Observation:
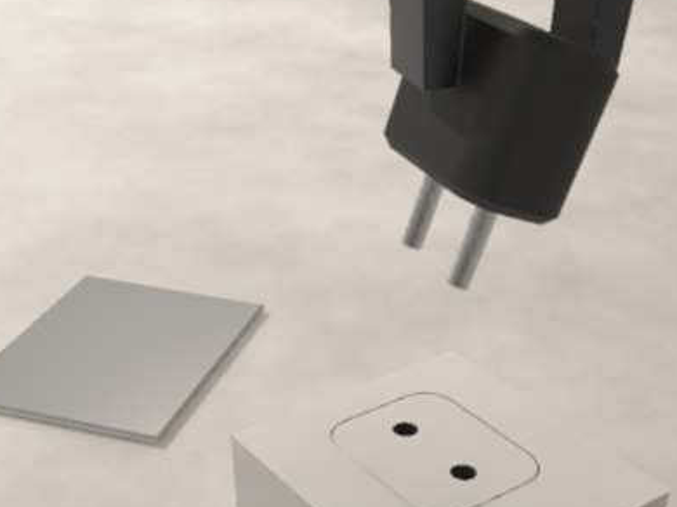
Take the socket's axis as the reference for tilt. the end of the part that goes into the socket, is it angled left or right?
left
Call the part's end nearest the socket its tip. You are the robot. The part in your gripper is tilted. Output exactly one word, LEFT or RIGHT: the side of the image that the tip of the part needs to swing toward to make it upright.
RIGHT
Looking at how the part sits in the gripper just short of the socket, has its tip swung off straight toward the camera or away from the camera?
Its tip has swung 12° toward the camera.
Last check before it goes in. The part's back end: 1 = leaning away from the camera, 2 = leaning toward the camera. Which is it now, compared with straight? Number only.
1
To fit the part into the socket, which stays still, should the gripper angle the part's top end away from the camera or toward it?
Angle the top end 12 degrees toward the camera.
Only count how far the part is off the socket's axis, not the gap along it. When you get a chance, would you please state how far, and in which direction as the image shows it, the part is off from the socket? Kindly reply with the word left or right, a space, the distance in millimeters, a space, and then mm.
left 3.0 mm
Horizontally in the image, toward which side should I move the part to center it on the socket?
The right.
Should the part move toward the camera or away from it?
toward
